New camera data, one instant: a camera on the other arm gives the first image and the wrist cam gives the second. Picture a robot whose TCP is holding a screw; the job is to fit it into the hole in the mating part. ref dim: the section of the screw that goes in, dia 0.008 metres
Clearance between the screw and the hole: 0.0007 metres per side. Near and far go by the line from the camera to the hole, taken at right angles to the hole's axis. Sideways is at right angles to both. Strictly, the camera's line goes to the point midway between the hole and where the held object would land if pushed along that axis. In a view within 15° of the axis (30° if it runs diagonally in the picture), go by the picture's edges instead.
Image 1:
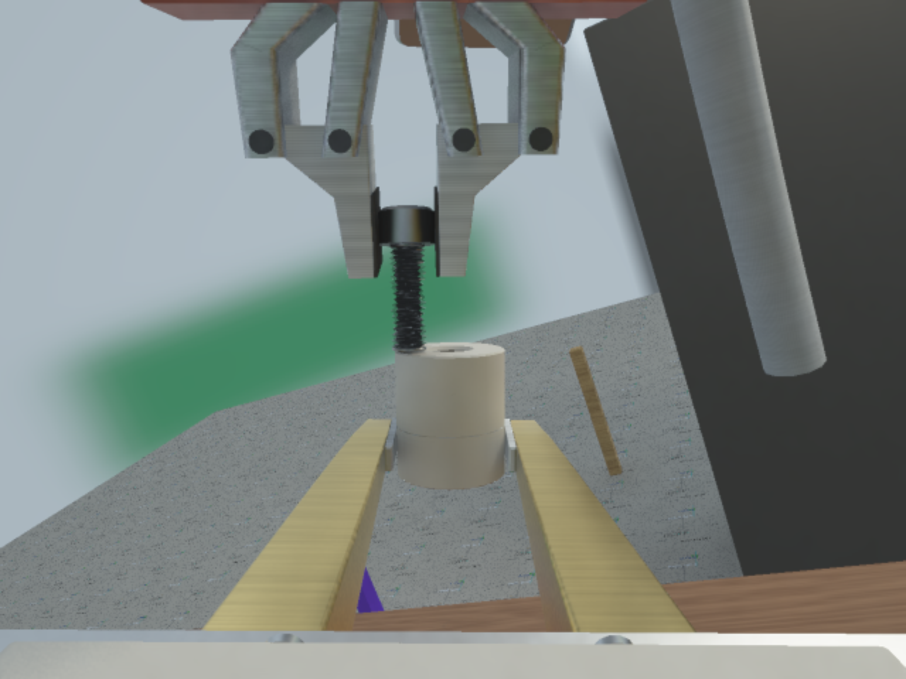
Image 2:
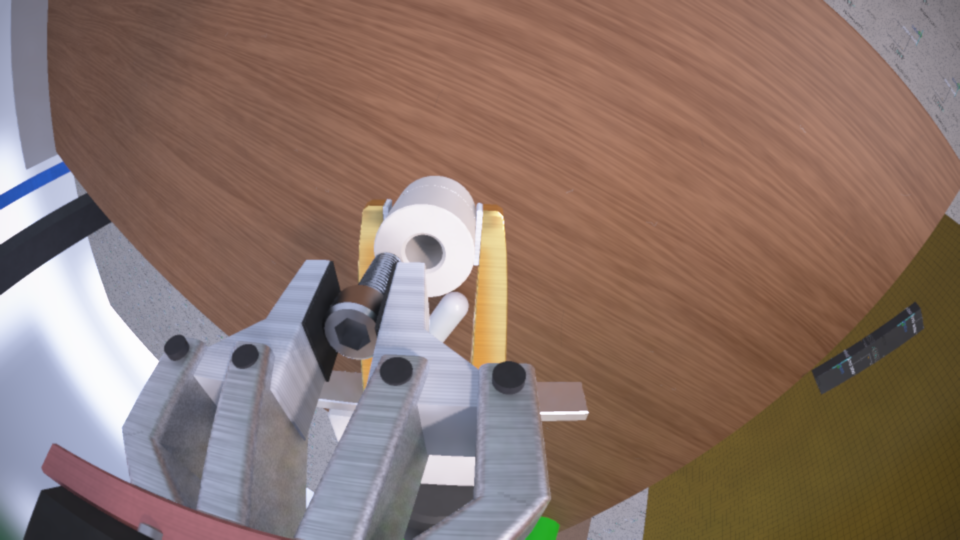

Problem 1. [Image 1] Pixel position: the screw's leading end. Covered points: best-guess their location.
[409, 349]

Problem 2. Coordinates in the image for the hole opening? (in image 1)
[449, 348]

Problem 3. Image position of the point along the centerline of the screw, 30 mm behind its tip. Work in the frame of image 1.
[406, 213]

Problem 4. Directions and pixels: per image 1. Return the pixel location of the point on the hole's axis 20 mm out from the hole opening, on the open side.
[448, 260]

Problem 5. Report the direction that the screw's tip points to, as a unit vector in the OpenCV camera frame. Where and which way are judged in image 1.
[0.02, 1.00, 0.06]

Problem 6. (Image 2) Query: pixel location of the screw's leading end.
[387, 266]

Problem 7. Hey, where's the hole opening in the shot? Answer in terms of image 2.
[423, 253]

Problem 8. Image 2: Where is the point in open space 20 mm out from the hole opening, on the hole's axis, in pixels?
[410, 296]

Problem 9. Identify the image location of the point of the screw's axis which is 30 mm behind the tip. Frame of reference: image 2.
[353, 331]

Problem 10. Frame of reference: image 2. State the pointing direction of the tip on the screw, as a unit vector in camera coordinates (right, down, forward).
[0.00, -0.41, 0.91]

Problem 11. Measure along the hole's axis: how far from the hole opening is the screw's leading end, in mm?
0.3 mm

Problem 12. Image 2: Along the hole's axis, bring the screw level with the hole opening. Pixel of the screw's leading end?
[388, 265]

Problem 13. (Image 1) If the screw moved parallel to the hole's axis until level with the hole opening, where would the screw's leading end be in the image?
[409, 351]

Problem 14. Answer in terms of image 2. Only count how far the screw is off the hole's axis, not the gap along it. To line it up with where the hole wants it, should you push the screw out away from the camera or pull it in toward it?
Pull in

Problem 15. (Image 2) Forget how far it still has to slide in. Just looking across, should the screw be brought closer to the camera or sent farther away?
closer

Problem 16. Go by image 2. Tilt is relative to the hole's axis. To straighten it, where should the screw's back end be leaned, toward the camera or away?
It should be leaned away from the camera.

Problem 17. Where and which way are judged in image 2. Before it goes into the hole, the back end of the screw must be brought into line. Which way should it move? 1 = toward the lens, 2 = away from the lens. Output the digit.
2

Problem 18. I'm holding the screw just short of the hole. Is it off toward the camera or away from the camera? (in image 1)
It's off toward the camera.

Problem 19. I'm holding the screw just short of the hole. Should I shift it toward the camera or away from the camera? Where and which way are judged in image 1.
I should shift it away from the camera.
